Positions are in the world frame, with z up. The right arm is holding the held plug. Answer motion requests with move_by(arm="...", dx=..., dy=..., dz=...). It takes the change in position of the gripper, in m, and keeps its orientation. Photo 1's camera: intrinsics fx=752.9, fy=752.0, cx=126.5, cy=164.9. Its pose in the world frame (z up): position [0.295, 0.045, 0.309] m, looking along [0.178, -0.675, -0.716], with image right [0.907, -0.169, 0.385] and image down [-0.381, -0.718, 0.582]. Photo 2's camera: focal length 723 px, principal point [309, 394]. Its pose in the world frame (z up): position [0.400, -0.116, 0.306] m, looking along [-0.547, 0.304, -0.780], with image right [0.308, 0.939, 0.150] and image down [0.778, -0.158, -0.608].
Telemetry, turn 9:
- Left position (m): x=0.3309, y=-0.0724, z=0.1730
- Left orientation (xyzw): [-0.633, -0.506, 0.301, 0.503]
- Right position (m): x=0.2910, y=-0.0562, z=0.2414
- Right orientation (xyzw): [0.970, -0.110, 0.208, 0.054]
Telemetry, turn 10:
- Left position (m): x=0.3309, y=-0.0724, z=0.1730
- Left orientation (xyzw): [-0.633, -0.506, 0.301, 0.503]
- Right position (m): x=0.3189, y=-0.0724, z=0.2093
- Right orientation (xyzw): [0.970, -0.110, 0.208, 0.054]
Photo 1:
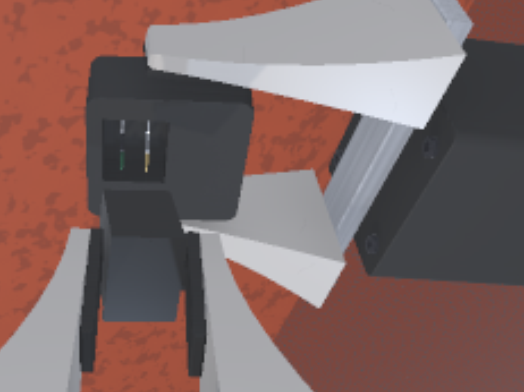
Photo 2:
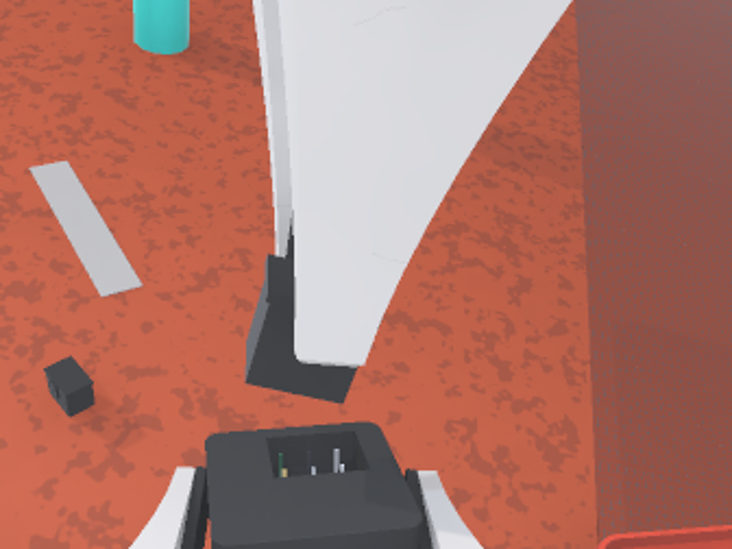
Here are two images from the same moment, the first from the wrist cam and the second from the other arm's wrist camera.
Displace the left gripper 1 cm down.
move_by(arm="left", dx=0.0000, dy=0.0000, dz=-0.0100)
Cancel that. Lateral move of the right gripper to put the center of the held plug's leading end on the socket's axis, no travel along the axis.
move_by(arm="right", dx=0.0007, dy=0.0047, dz=0.0003)
